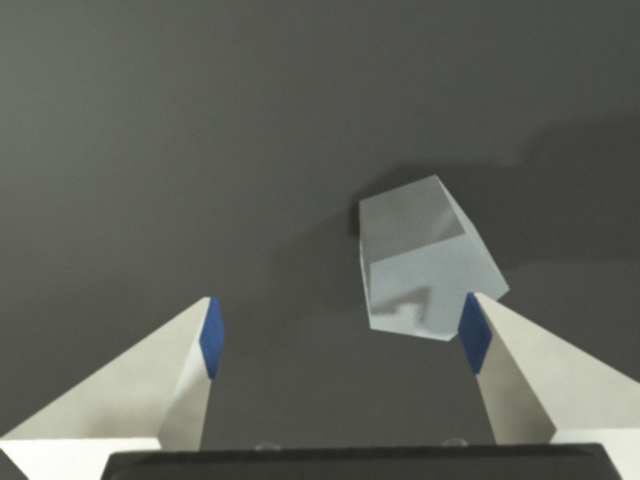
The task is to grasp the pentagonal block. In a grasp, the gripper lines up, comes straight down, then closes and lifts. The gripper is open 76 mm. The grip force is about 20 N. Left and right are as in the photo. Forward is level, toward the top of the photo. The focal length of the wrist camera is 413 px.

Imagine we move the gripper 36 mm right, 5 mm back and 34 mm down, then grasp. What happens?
It's held firmly, and lifts cleanly.

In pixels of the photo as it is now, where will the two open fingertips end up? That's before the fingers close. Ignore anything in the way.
(331, 260) and (525, 257)

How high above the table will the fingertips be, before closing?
16 mm
